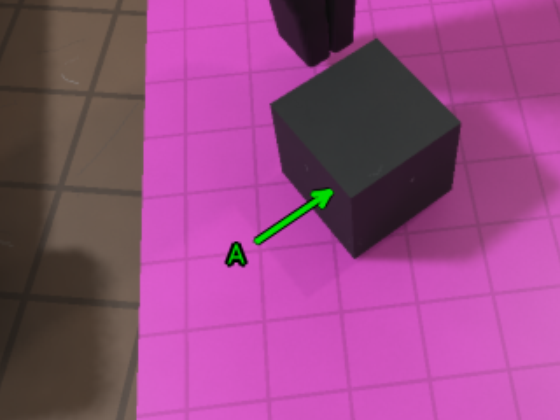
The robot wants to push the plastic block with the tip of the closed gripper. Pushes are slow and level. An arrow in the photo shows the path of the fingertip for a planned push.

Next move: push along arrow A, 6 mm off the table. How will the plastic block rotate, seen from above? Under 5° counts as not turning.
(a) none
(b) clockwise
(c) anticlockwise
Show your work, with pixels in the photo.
The push goes from [257, 241] to [329, 192].
In the photo, it goes mostly right.
The center of mass is at [365, 148]. Projected to the push's height, it's at [366, 168].
The push's line passes through the center of mass.
Pushing right, through the center of mass, slides it with almost no turn.
Answer: a
